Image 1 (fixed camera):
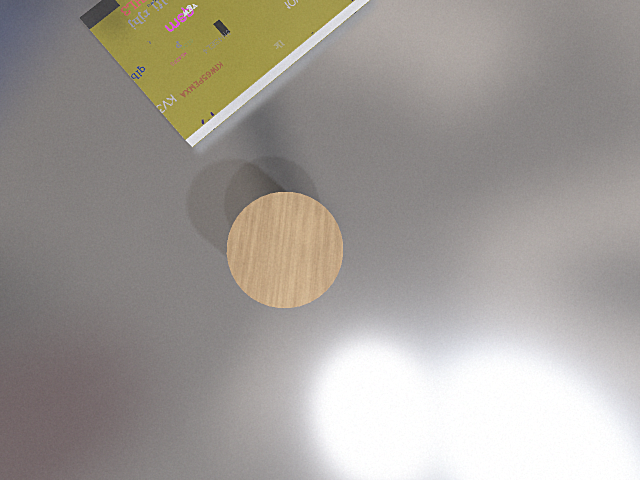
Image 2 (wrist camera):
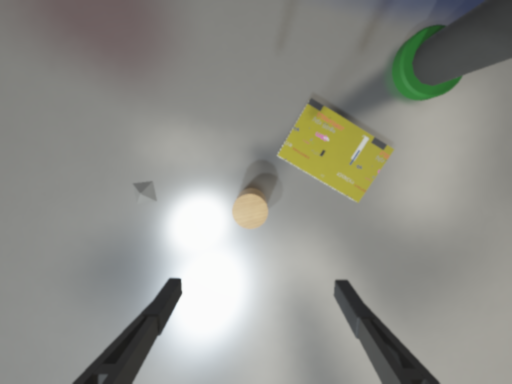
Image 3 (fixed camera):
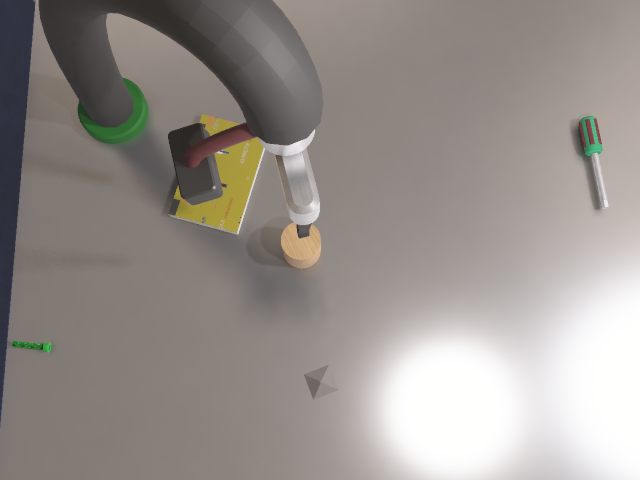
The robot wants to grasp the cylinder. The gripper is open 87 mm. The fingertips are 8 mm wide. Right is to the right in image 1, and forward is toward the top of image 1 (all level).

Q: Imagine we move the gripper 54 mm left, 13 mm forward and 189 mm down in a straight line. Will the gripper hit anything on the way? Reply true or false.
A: false
